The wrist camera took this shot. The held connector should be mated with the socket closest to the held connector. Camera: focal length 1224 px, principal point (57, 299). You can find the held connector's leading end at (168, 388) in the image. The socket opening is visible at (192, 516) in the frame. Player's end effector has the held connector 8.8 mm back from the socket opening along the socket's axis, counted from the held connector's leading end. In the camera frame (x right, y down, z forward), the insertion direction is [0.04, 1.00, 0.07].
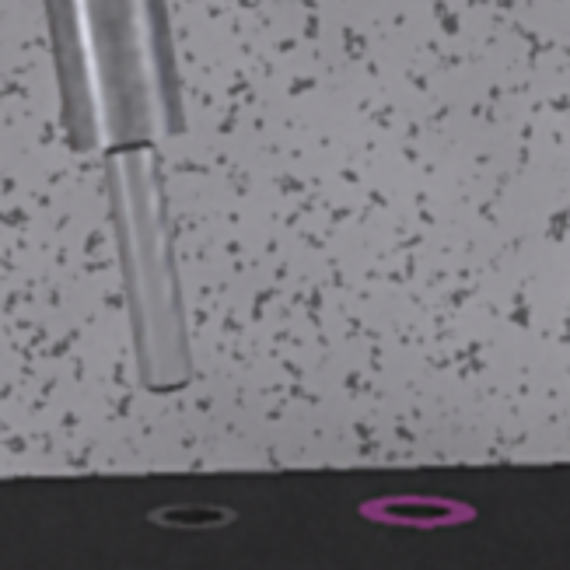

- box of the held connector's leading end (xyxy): [150, 383, 187, 392]
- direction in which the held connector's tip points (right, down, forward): [0.17, 0.98, 0.12]
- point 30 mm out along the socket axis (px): (180, 89)
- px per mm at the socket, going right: 14.2
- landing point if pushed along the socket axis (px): (172, 506)
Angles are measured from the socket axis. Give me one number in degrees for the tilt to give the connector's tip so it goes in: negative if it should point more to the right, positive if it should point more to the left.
+7°
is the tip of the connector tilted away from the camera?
yes
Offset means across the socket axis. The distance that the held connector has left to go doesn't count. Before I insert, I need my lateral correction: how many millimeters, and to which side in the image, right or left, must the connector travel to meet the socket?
1.4 mm, right
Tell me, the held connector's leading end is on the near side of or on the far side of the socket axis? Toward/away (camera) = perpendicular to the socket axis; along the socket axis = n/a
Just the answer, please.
far side
